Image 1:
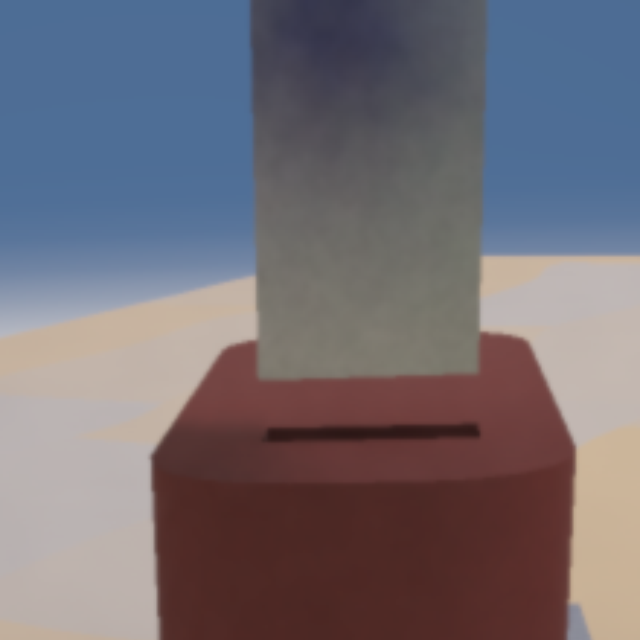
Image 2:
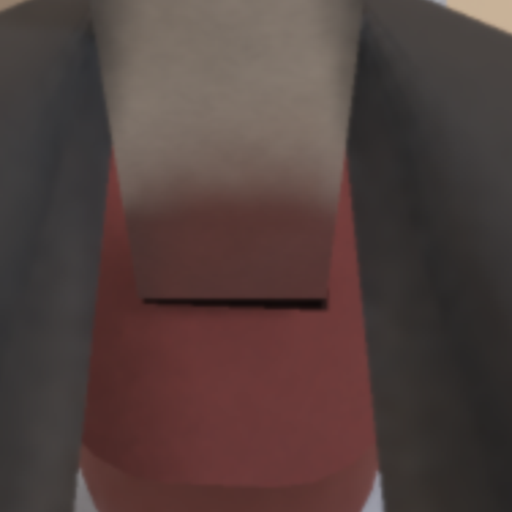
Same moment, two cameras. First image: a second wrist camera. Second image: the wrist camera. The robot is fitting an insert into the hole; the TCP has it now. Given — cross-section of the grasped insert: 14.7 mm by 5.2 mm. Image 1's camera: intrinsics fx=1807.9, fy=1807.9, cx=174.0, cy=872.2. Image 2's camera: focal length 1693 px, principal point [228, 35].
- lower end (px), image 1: [366, 371]
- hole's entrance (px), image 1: [371, 432]
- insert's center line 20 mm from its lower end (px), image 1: [367, 49]
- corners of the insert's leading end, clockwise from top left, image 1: [260, 368], [472, 362], [478, 373], [258, 380]
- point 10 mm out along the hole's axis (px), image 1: [371, 282]
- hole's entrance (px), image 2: [236, 275]
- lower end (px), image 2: [232, 266]
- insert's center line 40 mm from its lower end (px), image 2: [227, 24]
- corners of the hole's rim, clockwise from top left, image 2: [147, 240], [328, 247], [327, 311], [143, 304]
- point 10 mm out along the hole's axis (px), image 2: [236, 229]
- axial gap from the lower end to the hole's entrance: 4 mm
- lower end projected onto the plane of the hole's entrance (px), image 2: [232, 285]
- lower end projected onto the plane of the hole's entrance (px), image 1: [366, 435]
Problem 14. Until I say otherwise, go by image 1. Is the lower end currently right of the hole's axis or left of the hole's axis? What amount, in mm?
0 mm
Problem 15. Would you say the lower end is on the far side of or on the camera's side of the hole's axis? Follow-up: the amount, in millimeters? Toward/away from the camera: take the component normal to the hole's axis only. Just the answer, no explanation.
camera's side, 1 mm
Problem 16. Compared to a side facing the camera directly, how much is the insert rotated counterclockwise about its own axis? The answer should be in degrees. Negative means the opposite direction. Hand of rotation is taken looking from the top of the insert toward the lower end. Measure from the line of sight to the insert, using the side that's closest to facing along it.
1
